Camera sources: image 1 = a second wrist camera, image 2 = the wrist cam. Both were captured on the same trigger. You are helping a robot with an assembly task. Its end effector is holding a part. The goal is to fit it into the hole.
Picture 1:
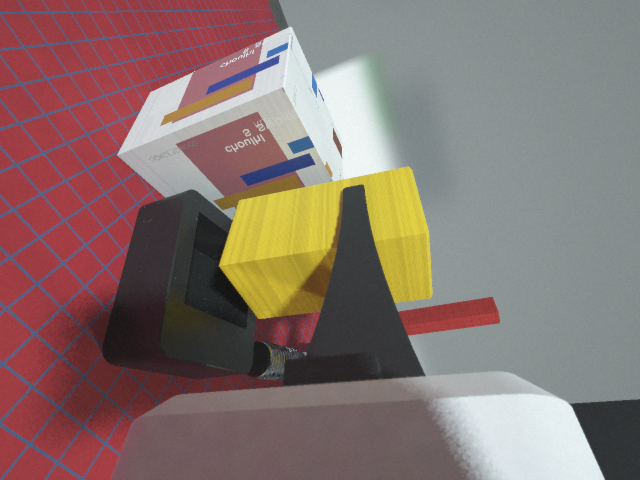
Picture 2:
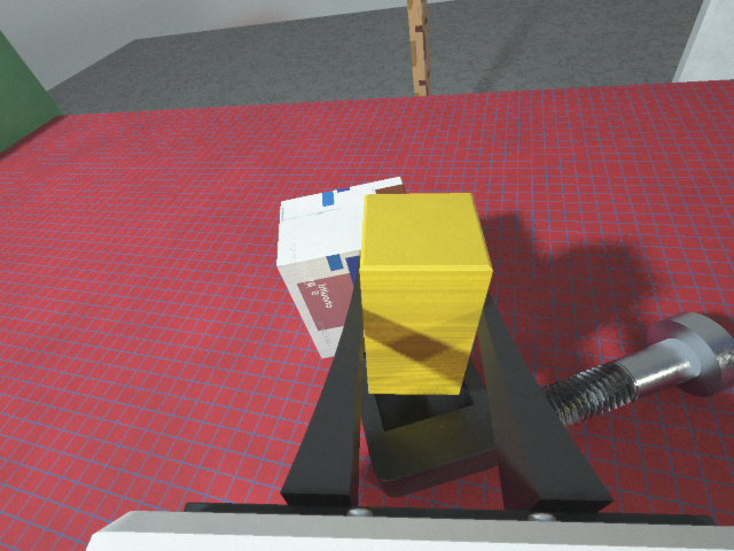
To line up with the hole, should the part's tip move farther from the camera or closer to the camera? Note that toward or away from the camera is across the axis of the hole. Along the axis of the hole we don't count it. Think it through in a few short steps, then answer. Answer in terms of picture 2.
Picture 2: tip at x=411, y=356, hole at x=415, y=376
Picture 1: tip at x=246, y=260, hole at x=223, y=273
Let g be the gap along the axis, d the offset away from picture 2's camera, and s the offset to the right in picture 2
s ≈ -0.3 mm
In picture 2 it looks 9.4 mm out along the axis: 0.47 g + 0.88 d = 9.4
In picture 1 it looks 11.2 mm out along the axis: 0.82 g + 0.36 d + 0.44 s = 11.2
Solving: g = 11.9 mm, d = 4.3 mm
Answer: closer
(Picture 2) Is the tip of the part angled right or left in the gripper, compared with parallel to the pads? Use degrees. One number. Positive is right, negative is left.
0
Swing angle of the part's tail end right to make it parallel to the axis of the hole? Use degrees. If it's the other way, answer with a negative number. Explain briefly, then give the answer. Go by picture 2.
Tip at x=411, y=356
50 mm back along its center line: x=416, y=286
If it were straight, that would be at x=400, y=290
The difference has a component of 16.9 px right
At about 2.6 px/mm, that's 16.9 / 2.6 = 6.5 mm
Its tail end leans asin(6.5 / 50) = 7° that way, so its tip points left
Answer: -7
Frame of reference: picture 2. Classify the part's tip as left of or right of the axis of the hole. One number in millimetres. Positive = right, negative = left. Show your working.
Tip at x=411, y=356, hole at x=415, y=376
Gap along the axis ≈ 11.9 mm
Pushed straight in, it lands at x=413, y=369
Its miss has a component of 0.6 px left
Scale that way ≈ 2.02 px/mm
Offset = 0.6 / 2.02 = 0.3 mm
Answer: -0.3
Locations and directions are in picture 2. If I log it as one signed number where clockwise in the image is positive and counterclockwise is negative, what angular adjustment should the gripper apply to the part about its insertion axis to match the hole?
-15°
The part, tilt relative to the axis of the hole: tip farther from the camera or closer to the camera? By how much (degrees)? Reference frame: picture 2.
closer, 1 degree
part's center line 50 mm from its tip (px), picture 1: x=352, y=243
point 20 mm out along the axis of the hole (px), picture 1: x=260, y=264
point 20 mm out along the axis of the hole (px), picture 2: x=411, y=355
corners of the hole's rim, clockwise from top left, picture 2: x=363, y=352, x=441, y=329, x=475, y=404, x=384, y=432
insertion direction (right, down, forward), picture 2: [0.17, 0.67, 0.73]
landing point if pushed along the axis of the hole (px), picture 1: x=225, y=265
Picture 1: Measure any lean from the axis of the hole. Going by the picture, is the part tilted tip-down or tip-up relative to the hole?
tip-up
